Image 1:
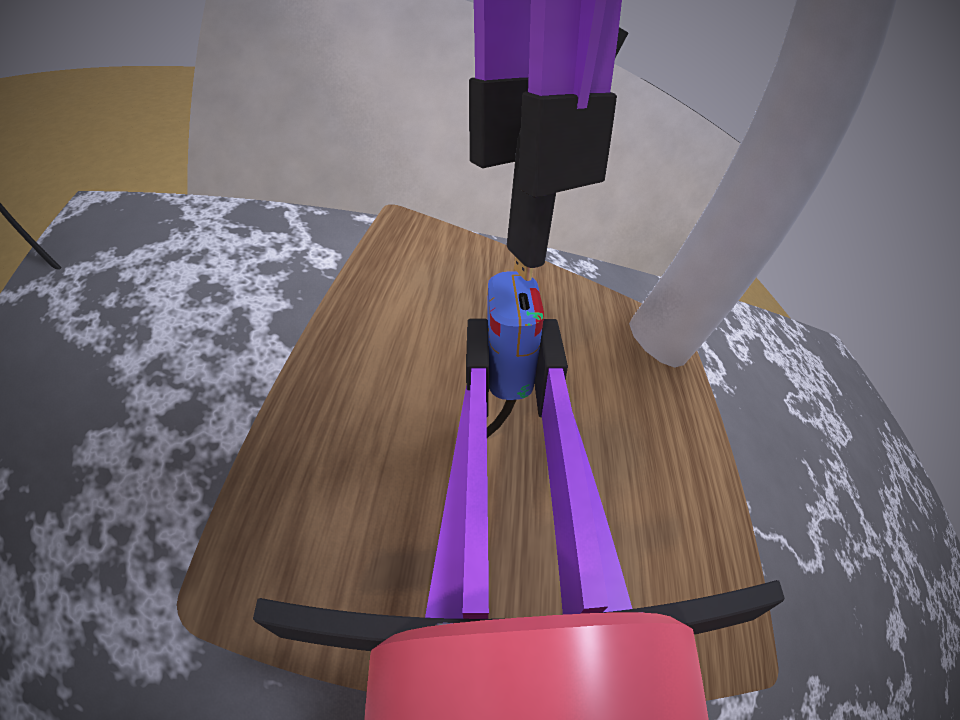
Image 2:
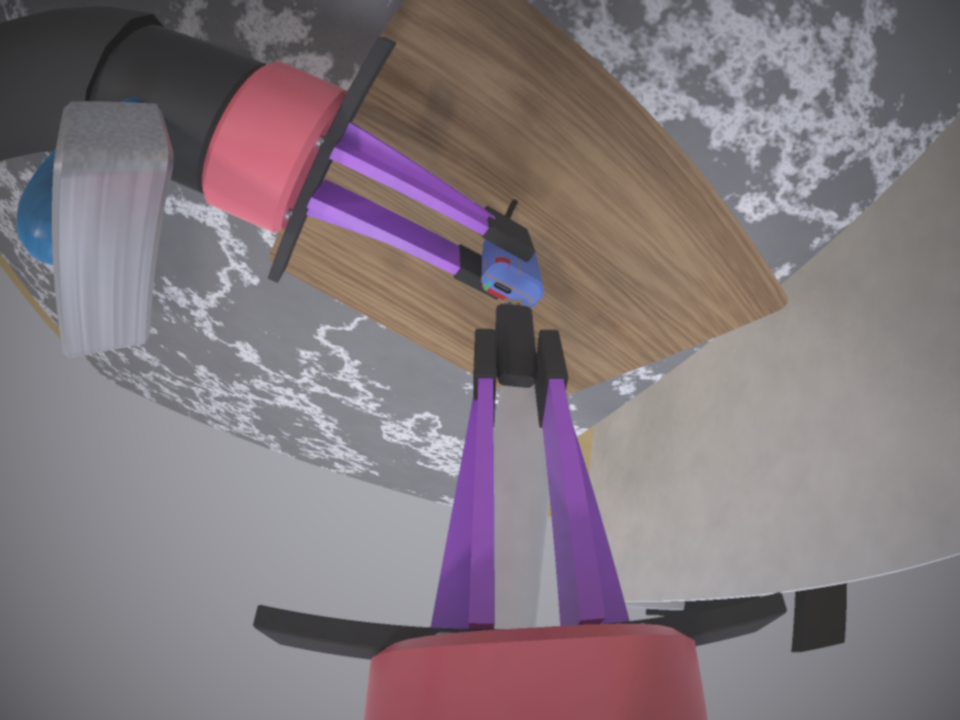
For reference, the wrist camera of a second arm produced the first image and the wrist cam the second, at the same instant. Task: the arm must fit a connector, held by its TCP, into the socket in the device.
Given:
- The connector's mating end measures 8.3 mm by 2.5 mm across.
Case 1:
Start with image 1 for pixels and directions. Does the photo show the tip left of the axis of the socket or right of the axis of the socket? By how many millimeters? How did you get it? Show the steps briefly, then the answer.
Tip at [522, 274], socket at [523, 301]
Gap along the axis ≈ 7.0 mm
Pushed straight in, it lands at [521, 291]
Its miss has a component of 3.7 px left
Scale that way ≈ 3.15 px/mm
Offset = 3.7 / 3.15 = 1.2 mm
So: 1.2 mm left

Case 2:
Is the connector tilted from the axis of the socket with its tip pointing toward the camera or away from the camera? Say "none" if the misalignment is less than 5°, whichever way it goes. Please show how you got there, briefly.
Tip at [522, 274]
20 mm back along its center line: [530, 217]
If it were straight, that would be at [526, 217]
The difference has a component of 0.3 px away from the camera
At about 1.59 px/mm, that's 0.3 / 1.59 = 0.2 mm
Its rear end leans asin(0.2 / 20) = 1° that way, so its tip points toward the camera
So: none

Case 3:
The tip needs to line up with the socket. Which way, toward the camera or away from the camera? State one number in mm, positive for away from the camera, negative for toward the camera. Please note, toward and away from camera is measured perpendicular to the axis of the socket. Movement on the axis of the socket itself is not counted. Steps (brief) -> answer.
Image 1: tip at [522, 274], socket at [523, 301]
Image 2: tip at [513, 301], socket at [502, 288]
Let g be the gap along the axis, d the offset away from image 1's camera, and s the offset to the right in image 1
s ≈ -1.2 mm
In image 1 it looks 8.4 mm out along the axis: 0.78 g + 0.62 d = 8.4
In image 2 it looks 4.2 mm across the axis (right is positive): 0.71 d - 0.7 s = 4.2
Solving: g = 7.0 mm, d = 4.7 mm
So: -4.7

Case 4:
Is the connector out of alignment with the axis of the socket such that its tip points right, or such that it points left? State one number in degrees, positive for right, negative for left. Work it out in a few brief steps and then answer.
Tip at [522, 274]
20 mm back along its center line: [530, 217]
If it were straight, that would be at [526, 217]
The difference has a component of 3.3 px right
At about 3.51 px/mm, that's 3.3 / 3.51 = 0.9 mm
Its rear end leans asin(0.9 / 20) = 3° that way, so its tip points left
So: -3

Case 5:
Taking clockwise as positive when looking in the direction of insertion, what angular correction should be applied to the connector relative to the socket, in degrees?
24°

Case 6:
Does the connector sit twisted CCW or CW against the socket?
It sits twisted 24° CCW.

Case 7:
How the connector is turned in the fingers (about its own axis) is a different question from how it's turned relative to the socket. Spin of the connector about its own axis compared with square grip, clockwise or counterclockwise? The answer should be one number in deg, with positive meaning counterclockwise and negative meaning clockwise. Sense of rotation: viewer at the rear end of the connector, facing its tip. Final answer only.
-6
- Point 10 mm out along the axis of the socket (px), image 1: [526, 275]
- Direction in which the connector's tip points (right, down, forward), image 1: [-0.05, 0.69, 0.72]
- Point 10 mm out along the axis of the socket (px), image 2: [503, 300]
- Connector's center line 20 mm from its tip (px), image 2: [514, 330]
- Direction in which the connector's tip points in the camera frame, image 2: [0.04, -0.67, 0.74]
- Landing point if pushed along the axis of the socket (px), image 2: [512, 292]
